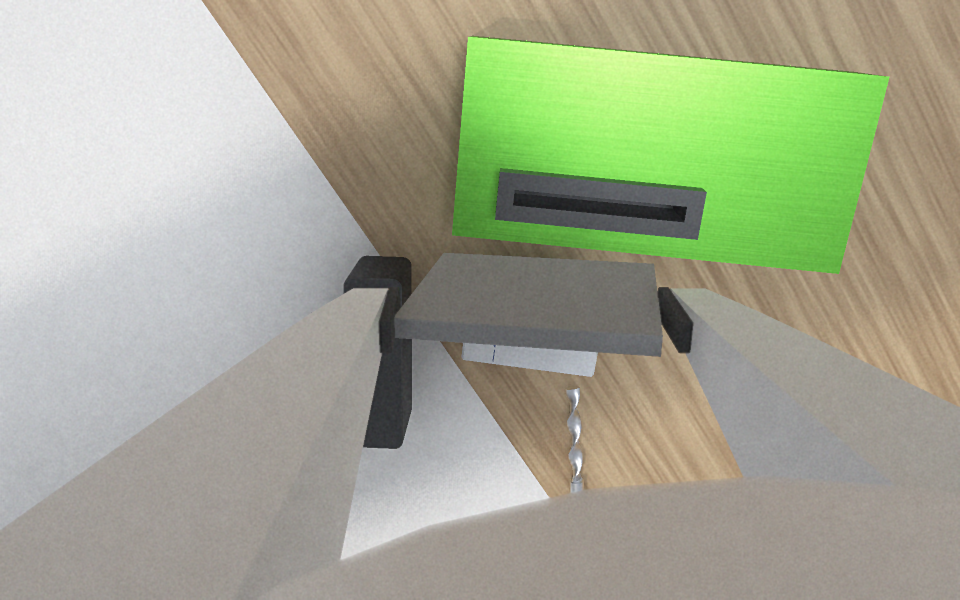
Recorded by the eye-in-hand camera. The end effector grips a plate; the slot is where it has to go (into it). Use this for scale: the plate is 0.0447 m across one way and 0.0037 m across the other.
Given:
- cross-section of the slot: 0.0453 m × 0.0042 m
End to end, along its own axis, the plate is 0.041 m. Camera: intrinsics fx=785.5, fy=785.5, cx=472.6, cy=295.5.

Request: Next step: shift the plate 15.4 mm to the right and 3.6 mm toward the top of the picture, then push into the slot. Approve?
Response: No. Swing the plate's rear end 7 degrees to the right, pivoting on its leading end. Roll it 5 degrees clockwise, as seen from its rear end. Then make that move, and slide it straight in.
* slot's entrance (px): (599, 206)
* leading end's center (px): (546, 266)
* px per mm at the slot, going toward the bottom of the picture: 3.7
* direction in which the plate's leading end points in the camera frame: [0.18, -0.33, 0.93]
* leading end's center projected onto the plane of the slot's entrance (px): (540, 218)
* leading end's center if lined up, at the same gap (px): (619, 250)
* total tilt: 7 degrees
